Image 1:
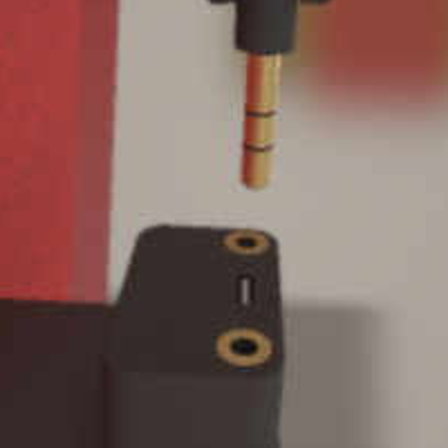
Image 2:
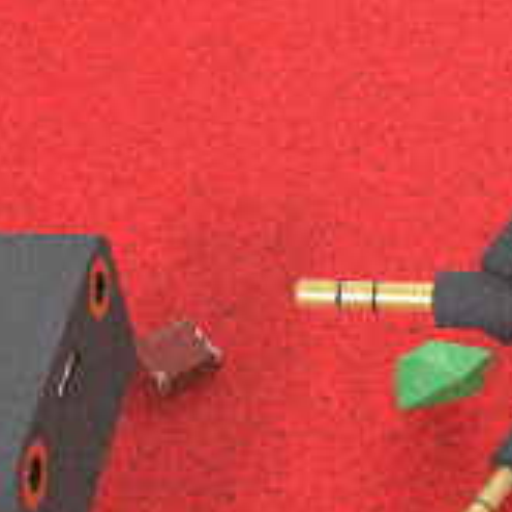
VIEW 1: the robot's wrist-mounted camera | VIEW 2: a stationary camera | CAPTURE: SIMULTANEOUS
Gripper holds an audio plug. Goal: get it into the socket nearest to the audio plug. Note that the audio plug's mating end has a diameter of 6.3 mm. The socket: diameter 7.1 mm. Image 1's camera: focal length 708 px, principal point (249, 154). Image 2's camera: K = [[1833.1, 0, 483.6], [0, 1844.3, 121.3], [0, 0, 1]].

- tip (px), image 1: (254, 184)
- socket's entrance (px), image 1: (244, 347)
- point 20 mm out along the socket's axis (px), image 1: (248, 275)
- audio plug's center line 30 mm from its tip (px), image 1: (263, 47)
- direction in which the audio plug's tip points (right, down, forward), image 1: [-0.06, 0.92, 0.39]
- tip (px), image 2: (296, 294)
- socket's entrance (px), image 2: (99, 288)
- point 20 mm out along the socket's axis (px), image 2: (191, 291)
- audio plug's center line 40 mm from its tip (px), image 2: (485, 300)
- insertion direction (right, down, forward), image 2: [-0.99, -0.02, 0.11]
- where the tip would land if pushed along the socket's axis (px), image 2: (99, 288)
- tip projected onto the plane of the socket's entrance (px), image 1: (244, 347)

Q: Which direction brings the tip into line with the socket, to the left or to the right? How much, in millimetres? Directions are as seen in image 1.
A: 0.0 mm

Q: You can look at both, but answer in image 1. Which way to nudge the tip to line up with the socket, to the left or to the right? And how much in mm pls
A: 0.0 mm

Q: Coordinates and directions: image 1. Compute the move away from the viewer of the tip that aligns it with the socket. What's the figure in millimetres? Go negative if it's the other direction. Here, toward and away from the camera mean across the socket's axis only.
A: 0.1

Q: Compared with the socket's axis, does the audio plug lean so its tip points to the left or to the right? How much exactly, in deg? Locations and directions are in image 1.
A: 0.0 degrees
